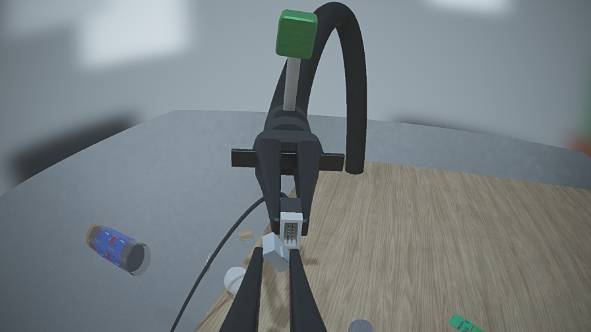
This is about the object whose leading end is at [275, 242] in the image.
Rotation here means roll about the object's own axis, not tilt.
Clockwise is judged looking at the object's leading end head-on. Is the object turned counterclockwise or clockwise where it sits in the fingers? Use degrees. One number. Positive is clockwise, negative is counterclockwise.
+32
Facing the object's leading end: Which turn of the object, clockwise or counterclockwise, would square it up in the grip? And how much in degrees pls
32 degrees counterclockwise
